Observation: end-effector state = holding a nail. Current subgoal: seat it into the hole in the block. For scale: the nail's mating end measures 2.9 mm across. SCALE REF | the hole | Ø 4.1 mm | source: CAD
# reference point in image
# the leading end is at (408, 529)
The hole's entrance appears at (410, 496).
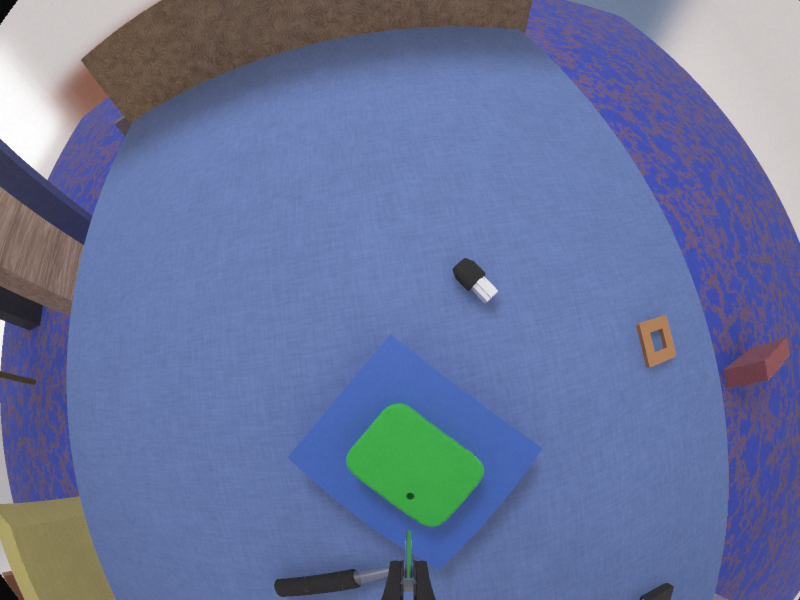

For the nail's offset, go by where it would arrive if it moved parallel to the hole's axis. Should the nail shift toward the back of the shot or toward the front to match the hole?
Toward the front

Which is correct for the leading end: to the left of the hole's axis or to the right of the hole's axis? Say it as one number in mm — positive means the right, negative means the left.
0

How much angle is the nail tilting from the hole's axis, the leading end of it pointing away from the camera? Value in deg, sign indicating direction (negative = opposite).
-2.3

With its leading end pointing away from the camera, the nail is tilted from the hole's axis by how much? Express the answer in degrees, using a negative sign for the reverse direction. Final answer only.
-2.3

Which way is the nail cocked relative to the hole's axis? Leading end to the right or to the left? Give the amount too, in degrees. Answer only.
left, 1.3°

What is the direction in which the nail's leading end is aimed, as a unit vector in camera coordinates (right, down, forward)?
[0.00, 0.27, 0.96]

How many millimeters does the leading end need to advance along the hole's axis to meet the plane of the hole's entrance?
18 mm

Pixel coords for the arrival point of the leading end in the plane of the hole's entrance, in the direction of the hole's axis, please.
(409, 516)

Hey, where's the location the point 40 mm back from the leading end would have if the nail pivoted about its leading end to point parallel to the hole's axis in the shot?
(406, 571)
